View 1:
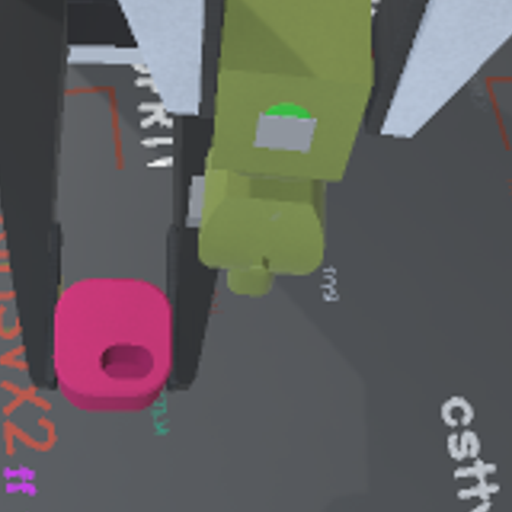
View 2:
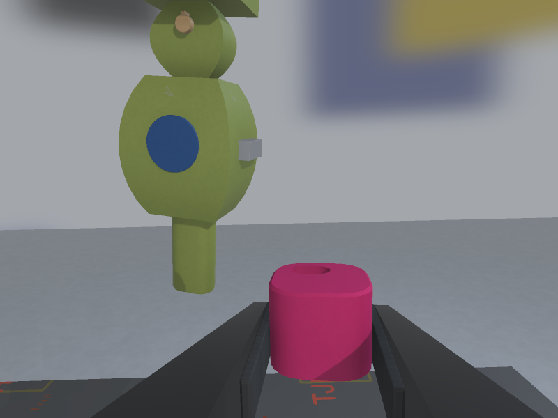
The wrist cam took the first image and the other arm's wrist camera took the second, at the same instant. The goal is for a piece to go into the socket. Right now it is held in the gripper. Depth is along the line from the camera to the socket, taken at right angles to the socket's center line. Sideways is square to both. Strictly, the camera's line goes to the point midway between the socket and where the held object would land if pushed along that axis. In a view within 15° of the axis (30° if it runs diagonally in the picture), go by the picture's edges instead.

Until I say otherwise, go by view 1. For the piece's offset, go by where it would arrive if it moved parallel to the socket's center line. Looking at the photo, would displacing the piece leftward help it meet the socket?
Yes
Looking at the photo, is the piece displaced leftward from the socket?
No
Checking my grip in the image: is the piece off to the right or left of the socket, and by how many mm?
Right, 18.0 mm
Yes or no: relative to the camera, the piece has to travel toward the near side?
Yes
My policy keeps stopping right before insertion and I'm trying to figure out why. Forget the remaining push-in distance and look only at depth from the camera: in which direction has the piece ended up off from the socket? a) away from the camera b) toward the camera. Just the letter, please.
a
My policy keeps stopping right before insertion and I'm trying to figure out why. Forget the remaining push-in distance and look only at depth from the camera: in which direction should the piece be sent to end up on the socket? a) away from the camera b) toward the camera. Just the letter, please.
b
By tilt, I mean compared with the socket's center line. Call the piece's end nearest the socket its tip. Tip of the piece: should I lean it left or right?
Left.
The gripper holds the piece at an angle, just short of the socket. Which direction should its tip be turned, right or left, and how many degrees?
Left, 8 degrees
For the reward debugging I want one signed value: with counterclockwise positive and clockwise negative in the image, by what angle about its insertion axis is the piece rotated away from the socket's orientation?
-6°
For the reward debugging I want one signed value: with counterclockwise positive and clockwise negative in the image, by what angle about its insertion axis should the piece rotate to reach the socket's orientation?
6°
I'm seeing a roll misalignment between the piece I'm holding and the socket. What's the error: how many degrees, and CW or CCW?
6° CW
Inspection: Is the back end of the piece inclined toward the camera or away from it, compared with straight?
The back end is inclined 5° away from the camera.
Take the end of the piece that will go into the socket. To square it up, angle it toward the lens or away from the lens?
Away from the lens
